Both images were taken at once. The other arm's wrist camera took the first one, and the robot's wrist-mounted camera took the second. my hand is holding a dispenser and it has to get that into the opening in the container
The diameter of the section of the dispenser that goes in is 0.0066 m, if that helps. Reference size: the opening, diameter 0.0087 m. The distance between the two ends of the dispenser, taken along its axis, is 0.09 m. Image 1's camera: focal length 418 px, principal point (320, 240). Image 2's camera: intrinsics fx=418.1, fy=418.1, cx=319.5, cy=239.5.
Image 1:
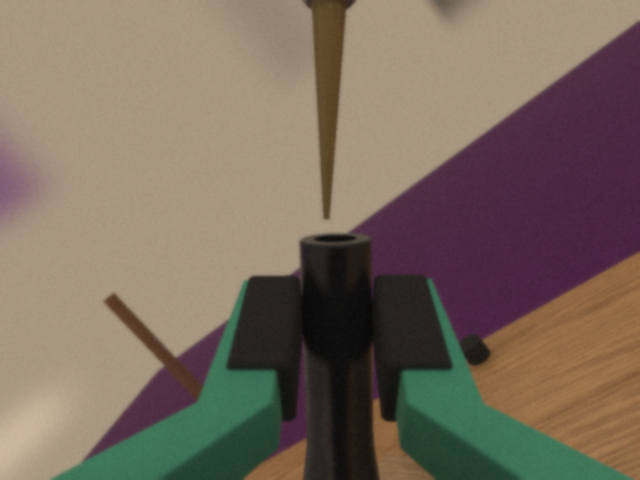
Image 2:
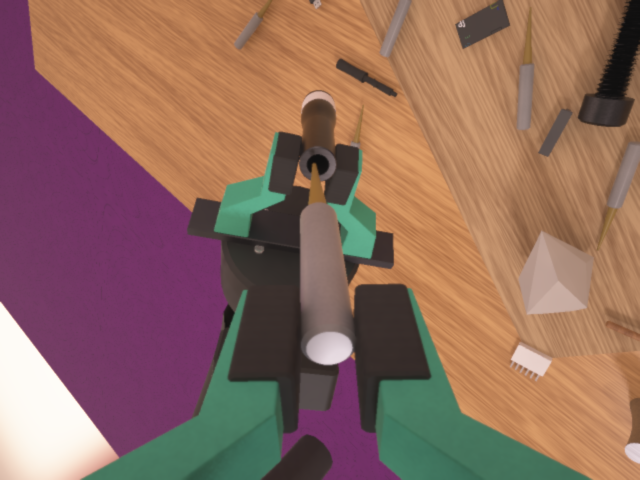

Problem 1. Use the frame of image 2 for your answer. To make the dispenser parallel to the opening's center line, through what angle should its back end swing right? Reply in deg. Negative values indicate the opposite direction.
-2.5

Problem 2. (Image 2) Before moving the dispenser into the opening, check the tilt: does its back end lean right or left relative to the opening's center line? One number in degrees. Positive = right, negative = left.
2.5

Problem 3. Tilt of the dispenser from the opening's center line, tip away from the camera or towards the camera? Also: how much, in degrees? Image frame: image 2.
0.7 degrees away

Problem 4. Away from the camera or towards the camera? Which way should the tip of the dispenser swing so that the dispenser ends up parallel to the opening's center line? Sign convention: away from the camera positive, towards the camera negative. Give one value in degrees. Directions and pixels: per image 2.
-0.7

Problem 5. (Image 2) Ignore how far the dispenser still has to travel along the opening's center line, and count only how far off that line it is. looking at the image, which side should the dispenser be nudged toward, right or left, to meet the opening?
right

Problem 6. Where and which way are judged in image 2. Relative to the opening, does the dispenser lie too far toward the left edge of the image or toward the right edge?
It lies too far toward the left edge.

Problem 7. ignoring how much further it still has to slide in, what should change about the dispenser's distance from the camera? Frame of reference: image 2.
make it farther

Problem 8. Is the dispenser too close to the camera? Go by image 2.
Yes.

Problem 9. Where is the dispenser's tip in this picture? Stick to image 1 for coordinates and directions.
(326, 219)

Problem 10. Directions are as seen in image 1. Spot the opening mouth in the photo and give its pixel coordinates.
(335, 238)

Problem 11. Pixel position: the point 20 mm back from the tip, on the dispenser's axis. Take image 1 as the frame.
(327, 115)

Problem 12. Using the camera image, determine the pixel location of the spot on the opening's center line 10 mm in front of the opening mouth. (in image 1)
(333, 187)

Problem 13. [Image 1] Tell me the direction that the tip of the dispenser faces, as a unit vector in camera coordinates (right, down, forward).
[-0.01, 0.99, 0.16]

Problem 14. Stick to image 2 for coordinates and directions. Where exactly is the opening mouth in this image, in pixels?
(317, 165)

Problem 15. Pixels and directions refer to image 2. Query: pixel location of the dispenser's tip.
(314, 165)

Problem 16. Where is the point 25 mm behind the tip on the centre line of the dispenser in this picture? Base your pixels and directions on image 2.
(316, 194)

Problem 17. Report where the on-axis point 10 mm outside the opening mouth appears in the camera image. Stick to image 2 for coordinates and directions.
(317, 175)

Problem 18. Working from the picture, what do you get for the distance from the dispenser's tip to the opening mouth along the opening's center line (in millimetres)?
4

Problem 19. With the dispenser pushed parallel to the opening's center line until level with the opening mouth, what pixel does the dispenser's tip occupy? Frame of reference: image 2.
(314, 161)

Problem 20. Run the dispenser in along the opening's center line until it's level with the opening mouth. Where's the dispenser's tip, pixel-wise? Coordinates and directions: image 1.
(326, 237)

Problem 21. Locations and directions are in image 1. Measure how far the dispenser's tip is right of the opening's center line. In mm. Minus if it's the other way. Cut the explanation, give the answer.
-2

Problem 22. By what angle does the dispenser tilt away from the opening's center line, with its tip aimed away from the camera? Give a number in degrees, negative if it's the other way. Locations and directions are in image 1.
-1.1
